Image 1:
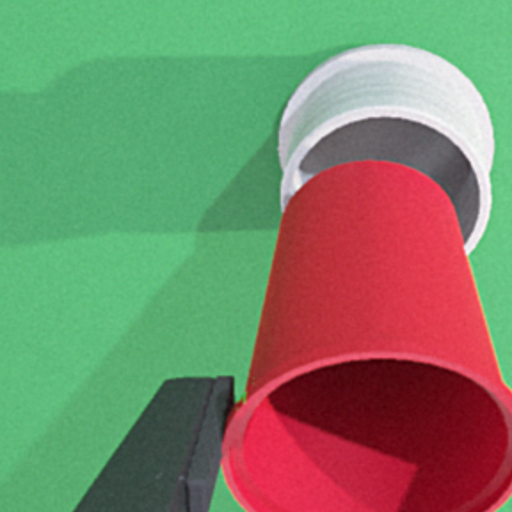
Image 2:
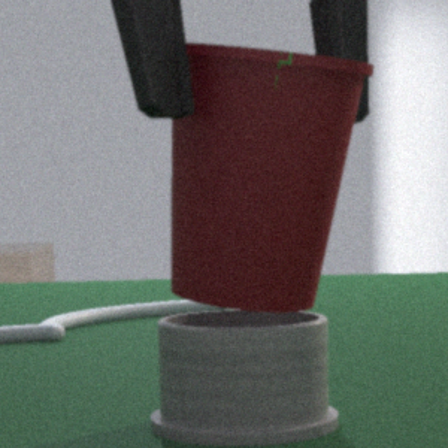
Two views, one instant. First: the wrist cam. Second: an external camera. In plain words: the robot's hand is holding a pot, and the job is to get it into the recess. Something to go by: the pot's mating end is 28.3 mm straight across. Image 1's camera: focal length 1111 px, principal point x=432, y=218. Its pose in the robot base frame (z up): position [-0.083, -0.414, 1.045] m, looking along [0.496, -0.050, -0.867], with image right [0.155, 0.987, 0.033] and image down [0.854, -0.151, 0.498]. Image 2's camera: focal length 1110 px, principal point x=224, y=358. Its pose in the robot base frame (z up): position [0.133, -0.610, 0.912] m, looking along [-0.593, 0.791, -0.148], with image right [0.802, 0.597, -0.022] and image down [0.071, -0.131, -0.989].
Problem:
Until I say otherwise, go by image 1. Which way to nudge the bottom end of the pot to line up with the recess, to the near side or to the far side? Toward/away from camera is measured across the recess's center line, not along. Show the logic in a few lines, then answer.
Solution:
Image 1: leading end at x=369, y=232, recess at x=385, y=202
Image 2: leading end at x=242, y=297, recess at x=242, y=318
Let g be the gap along the axis, d the offset away from image 1's camera, and s the offset to the right in image 1
s ≈ -2.6 mm
In image 1 it looks 4.8 mm out along the axis: 0.48 g + 0.87 d + 0.01 s = 4.8
In image 2 it looks 4.2 mm out along the axis: 0.99 g - 0.08 d + 0.08 s = 4.2
Solving: g = 4.7 mm, d = 3.0 mm
Answer: Near side
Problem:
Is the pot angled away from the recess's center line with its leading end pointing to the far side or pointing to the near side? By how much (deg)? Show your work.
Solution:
If it were straight, the pot would be seen about 31° from end-on
It's seen about 39° from end-on
Its back end leans 39 - 31 = 8° to the far side, so its leading end points to the near side
Answer: Near side, 8 degrees
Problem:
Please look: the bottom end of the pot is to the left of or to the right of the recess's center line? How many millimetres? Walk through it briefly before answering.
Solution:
Leading end at x=369, y=232, recess at x=385, y=202
Gap along the axis ≈ 4.6 mm
Pushed straight in, it lands at x=369, y=218
Its miss has a component of 16.1 px left
Scale that way ≈ 6.14 px/mm
Offset = 16.1 / 6.14 = 2.6 mm
Answer: Left, 2.6 mm
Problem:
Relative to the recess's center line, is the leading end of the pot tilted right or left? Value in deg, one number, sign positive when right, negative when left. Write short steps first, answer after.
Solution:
Leading end at x=369, y=232
30 mm back along its center line: x=373, y=367
If it were straight, that would be at x=365, y=343
The difference has a component of 8.8 px right
At about 7.26 px/mm, that's 8.8 / 7.26 = 1.2 mm
Its back end leans asin(1.2 / 30) = 2° that way, so its leading end points left
Answer: -2
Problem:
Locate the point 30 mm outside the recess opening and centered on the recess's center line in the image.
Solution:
x=385, y=307
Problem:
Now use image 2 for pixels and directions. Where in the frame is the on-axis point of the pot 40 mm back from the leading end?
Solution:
x=265, y=89
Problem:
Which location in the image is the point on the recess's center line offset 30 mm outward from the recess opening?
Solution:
x=239, y=167
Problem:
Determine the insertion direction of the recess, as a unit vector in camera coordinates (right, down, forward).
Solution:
[0.02, 0.99, 0.15]
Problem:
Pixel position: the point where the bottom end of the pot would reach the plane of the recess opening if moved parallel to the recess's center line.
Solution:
x=242, y=320
